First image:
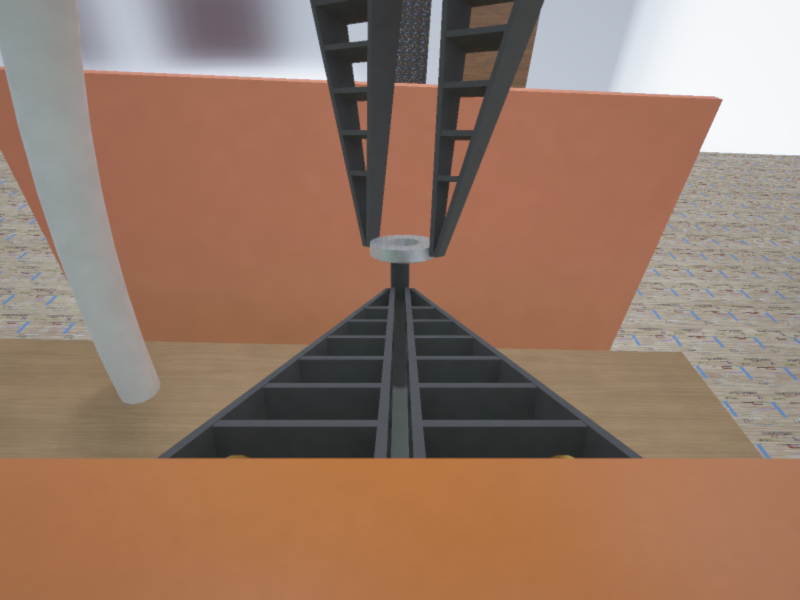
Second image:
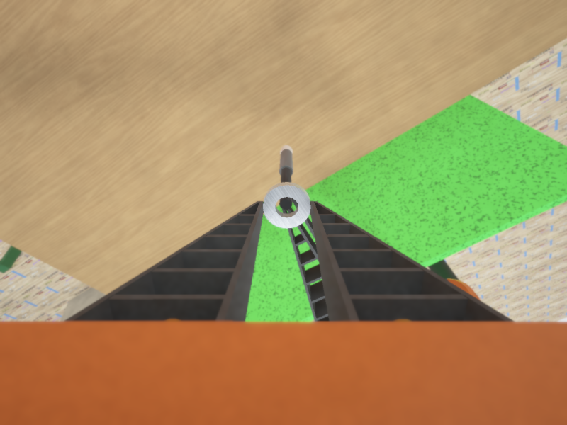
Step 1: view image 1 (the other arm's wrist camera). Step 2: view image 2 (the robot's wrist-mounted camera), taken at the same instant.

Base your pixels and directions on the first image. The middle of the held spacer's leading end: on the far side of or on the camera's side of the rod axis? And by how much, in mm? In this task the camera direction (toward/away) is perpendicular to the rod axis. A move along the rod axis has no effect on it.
1.1 mm to the far side
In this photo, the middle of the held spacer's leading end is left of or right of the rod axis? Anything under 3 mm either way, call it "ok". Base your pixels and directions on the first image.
ok
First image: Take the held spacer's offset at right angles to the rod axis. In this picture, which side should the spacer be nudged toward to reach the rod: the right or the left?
It should be nudged toward the left.
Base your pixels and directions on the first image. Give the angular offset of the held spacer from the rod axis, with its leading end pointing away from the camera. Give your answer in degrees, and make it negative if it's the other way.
-0.4
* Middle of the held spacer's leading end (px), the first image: (403, 254)
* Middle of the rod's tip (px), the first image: (400, 261)
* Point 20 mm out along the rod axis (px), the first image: (400, 204)
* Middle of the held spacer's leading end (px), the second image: (286, 203)
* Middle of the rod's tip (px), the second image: (285, 204)
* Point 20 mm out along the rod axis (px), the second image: (285, 223)
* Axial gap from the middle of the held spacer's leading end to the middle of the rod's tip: 2.4 mm
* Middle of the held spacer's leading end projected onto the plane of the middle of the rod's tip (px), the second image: (286, 201)
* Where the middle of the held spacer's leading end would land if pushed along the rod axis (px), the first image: (403, 260)
